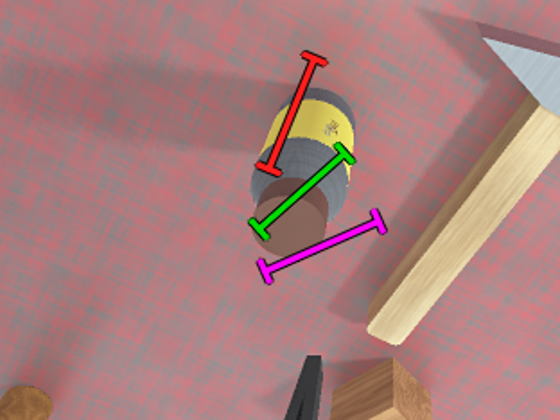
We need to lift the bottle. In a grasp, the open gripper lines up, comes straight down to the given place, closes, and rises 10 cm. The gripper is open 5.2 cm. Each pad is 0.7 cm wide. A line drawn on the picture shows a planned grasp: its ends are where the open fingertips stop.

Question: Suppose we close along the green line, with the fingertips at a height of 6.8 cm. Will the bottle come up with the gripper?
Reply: Yes
